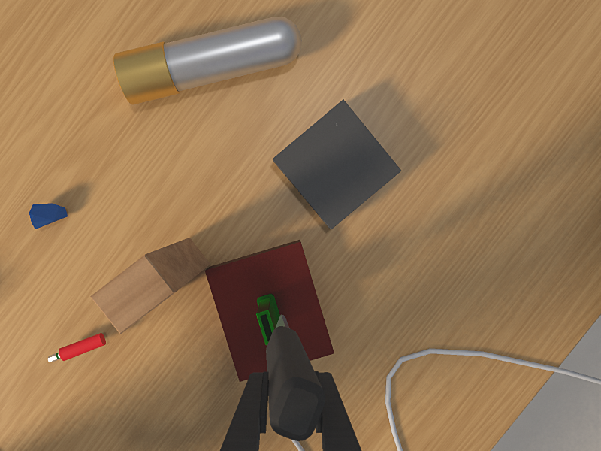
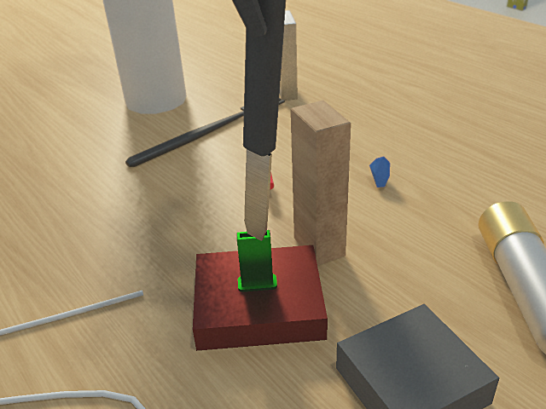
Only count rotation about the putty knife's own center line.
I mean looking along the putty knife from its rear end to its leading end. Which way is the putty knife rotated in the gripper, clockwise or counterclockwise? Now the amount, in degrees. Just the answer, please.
22° clockwise
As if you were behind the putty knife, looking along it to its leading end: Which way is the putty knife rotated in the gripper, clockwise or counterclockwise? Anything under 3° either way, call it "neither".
Clockwise
